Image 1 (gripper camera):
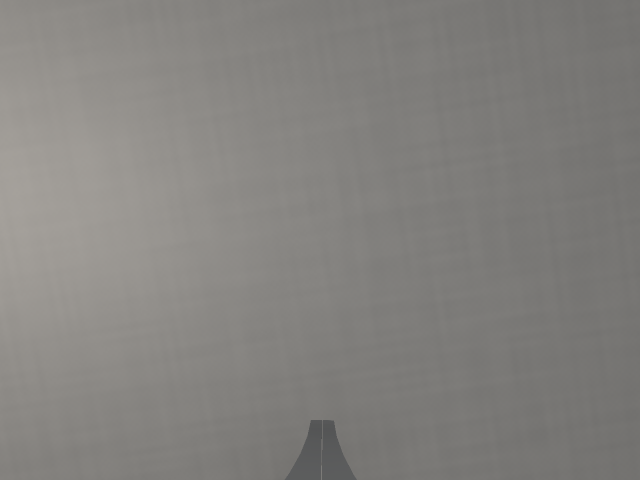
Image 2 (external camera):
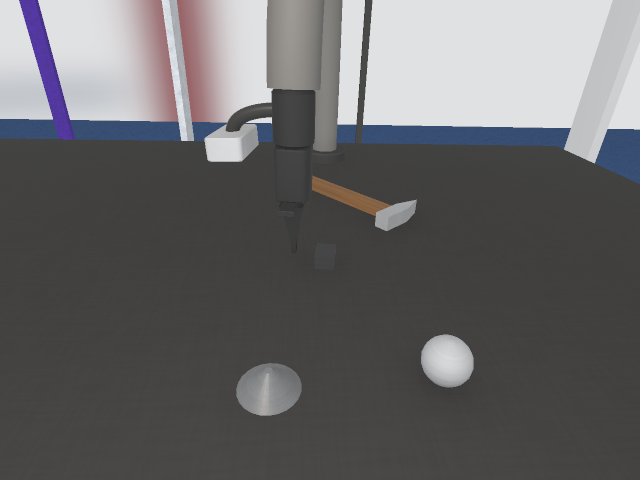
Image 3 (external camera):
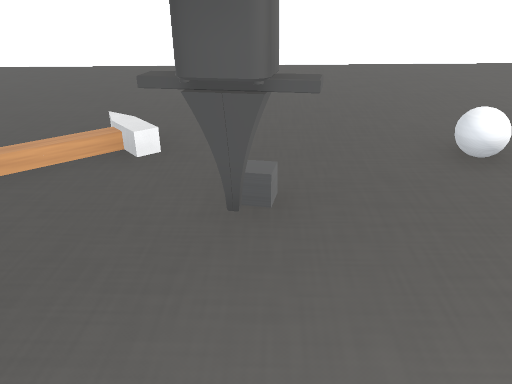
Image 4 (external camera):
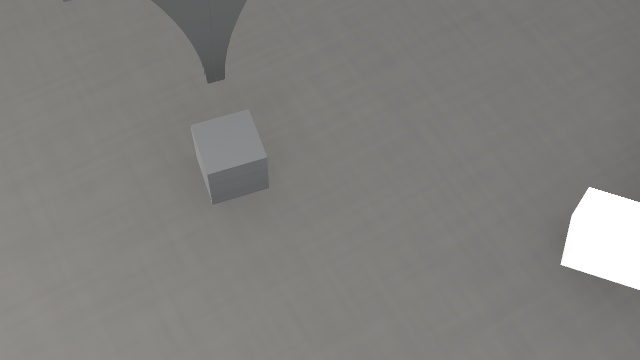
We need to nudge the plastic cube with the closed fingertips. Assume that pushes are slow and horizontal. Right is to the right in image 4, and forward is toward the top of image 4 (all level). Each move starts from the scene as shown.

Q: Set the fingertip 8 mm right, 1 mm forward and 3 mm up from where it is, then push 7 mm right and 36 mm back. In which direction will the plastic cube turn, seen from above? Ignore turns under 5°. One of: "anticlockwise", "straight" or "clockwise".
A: clockwise

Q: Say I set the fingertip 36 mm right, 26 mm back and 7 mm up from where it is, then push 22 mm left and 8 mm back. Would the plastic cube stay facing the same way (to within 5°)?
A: Yes

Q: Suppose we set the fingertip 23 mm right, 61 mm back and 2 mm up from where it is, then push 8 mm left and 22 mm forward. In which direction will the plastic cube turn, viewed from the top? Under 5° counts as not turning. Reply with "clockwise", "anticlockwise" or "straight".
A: anticlockwise

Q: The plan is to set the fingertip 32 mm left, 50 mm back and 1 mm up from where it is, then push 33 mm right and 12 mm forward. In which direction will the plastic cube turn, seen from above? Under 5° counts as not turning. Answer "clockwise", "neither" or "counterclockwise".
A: neither

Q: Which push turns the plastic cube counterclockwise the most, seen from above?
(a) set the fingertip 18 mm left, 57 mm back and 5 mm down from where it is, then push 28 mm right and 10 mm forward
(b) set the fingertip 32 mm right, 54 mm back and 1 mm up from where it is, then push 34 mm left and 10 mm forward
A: (a)

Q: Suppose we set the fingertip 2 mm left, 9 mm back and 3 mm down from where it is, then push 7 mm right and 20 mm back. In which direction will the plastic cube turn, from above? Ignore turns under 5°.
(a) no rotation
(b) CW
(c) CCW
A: a

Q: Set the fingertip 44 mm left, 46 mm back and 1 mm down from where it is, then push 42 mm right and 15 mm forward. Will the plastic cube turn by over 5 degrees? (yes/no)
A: yes

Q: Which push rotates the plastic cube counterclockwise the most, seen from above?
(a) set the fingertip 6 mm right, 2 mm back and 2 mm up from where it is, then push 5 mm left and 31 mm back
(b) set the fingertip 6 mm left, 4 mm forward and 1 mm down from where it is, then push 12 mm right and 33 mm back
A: (a)
